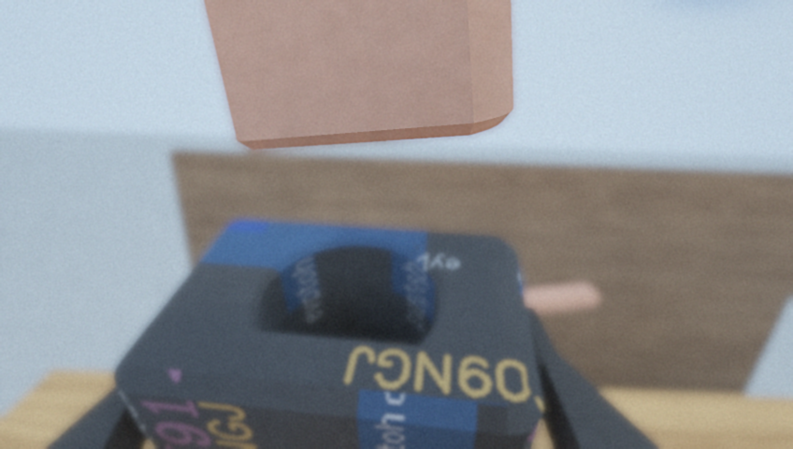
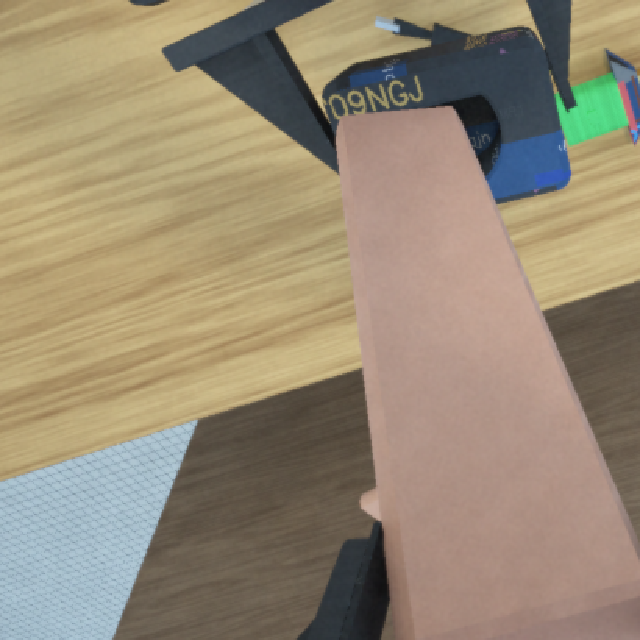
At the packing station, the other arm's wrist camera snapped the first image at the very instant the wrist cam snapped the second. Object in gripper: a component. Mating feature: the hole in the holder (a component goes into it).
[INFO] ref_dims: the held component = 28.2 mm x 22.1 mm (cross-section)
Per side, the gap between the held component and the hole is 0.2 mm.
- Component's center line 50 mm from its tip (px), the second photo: (435, 266)
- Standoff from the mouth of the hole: 29.9 mm
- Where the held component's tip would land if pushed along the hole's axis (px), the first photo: (384, 329)
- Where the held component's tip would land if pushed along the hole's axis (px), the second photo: (414, 117)
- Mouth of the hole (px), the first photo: (349, 294)
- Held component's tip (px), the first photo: (377, 132)
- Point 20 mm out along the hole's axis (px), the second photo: (442, 155)
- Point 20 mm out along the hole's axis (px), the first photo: (338, 183)
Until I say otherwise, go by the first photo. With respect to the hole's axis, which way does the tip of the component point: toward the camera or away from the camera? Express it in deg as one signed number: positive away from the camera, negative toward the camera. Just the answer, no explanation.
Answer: -16
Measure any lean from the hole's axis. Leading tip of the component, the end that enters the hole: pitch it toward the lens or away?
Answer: Away
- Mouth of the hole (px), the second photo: (447, 137)
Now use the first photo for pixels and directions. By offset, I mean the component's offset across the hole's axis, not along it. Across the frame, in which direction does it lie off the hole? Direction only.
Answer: right
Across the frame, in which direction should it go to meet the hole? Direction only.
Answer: left
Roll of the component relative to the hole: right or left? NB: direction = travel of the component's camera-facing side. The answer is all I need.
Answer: Left
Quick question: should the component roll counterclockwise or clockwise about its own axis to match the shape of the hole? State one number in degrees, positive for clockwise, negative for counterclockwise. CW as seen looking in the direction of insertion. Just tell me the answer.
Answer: -10
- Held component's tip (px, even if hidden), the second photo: (402, 143)
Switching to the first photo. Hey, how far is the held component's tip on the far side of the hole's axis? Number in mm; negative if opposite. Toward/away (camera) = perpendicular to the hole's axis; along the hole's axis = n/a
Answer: -7.9
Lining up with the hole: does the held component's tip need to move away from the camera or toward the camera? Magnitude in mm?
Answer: Away, 7.9 mm
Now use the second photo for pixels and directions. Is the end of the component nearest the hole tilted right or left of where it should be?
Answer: left
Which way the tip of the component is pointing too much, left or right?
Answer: It points too much to the left.
